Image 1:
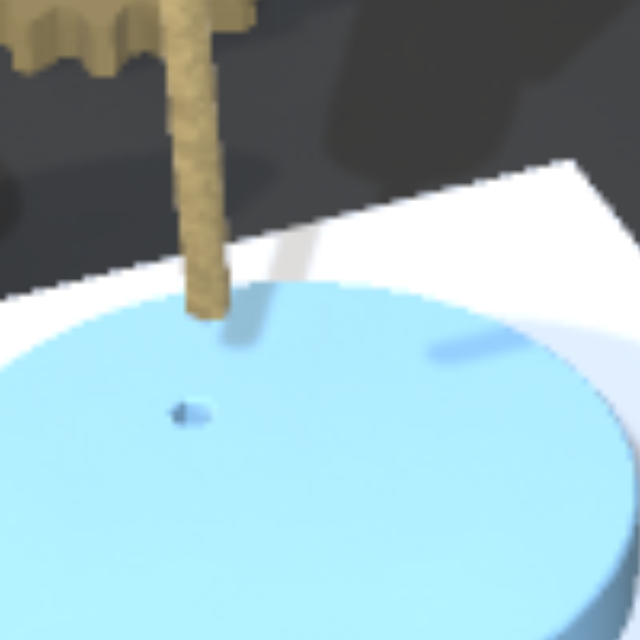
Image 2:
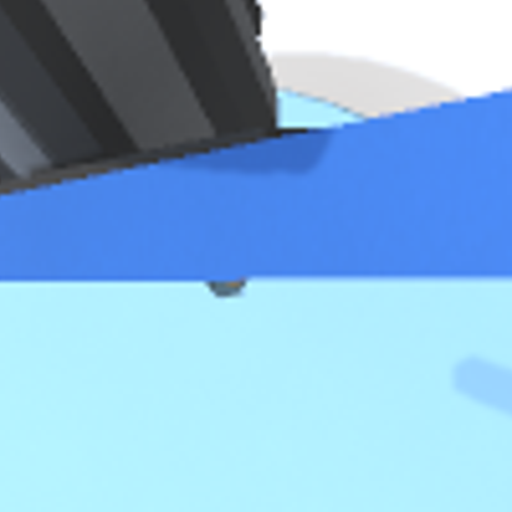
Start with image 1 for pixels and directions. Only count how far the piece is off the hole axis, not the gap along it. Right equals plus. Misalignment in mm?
2.4 mm
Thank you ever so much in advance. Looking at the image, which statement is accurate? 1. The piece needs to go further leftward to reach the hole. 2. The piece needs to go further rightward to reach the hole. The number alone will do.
1
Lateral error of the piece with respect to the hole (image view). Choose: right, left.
Right
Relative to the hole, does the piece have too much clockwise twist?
No.
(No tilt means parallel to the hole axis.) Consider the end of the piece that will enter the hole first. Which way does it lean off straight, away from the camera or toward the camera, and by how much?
Toward the camera, 2°
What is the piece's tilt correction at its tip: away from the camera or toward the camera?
The tip needs 2° away from the camera.
